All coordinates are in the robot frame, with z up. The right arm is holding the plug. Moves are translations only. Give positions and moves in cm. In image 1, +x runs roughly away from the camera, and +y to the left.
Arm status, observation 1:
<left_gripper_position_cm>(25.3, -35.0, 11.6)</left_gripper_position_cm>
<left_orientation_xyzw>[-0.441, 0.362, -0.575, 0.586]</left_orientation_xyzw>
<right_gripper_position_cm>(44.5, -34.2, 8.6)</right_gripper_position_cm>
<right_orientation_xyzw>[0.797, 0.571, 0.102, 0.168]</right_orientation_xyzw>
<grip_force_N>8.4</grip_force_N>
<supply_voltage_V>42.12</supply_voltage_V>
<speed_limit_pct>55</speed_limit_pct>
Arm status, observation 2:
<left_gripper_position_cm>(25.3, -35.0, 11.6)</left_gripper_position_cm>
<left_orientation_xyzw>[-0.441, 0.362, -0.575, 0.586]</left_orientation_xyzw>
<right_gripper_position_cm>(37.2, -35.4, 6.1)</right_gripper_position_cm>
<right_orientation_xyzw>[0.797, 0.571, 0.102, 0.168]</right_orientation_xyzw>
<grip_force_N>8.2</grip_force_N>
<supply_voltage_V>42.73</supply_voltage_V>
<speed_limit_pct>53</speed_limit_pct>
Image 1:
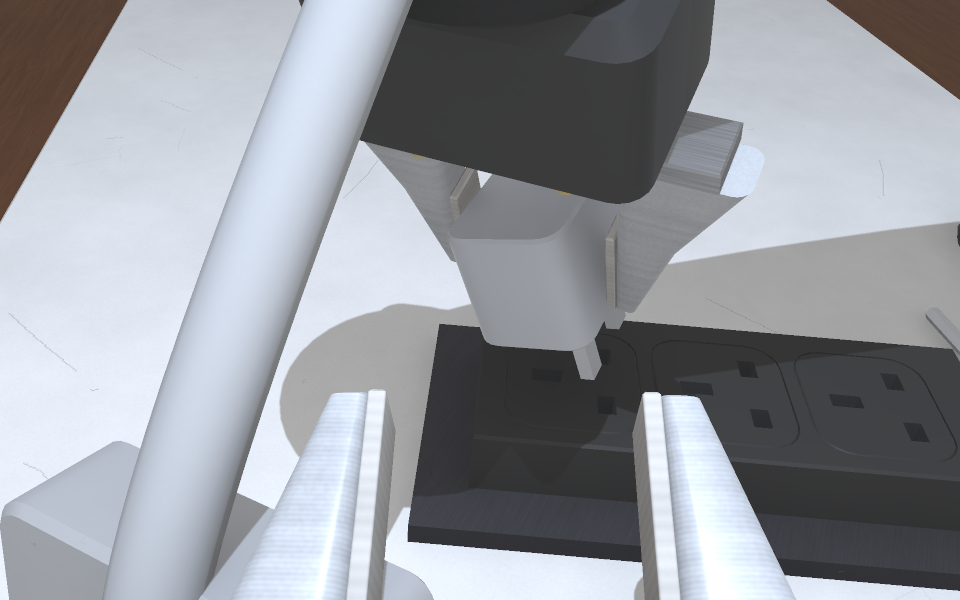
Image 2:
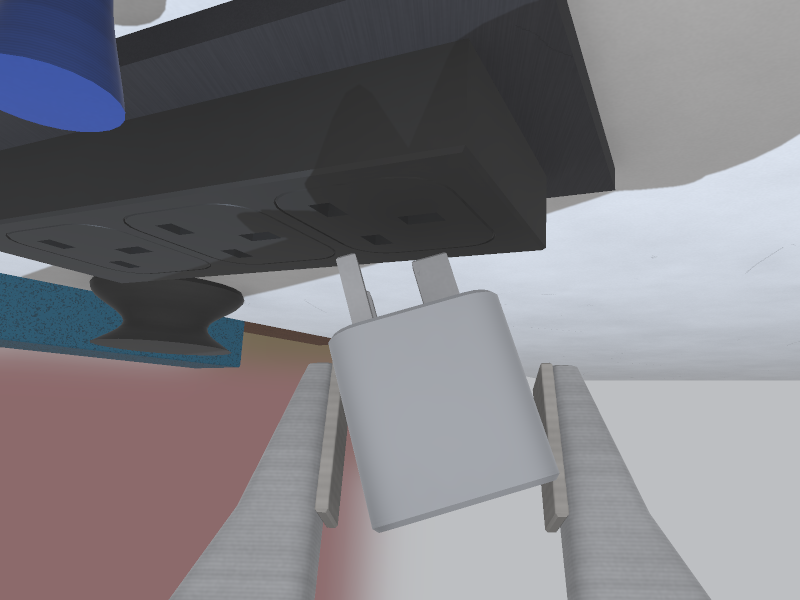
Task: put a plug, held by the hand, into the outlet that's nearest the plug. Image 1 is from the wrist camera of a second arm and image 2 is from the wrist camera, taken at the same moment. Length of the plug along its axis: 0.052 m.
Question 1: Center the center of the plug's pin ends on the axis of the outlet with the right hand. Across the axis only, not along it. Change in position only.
(-0.2, -0.1, 0.0)

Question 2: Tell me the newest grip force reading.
8.2 N

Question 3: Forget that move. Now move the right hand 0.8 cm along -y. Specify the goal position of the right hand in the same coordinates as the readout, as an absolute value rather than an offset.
(37.2, -36.2, 6.1)

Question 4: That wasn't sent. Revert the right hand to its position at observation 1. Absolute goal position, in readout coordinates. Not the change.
(44.5, -34.2, 8.6)
